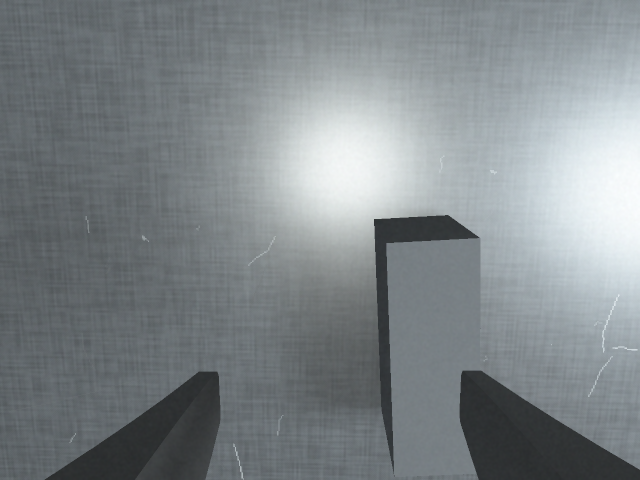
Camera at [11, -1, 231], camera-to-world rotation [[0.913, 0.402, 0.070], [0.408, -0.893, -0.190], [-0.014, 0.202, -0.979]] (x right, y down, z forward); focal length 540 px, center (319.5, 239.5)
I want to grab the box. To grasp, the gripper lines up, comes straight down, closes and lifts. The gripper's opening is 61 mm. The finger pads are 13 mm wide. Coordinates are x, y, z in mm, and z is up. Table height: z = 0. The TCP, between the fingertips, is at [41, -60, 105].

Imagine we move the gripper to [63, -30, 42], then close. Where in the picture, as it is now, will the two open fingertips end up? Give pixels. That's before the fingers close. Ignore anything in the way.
[342, 264] and [512, 263]

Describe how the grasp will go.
It's held firmly, and lifts cleanly.
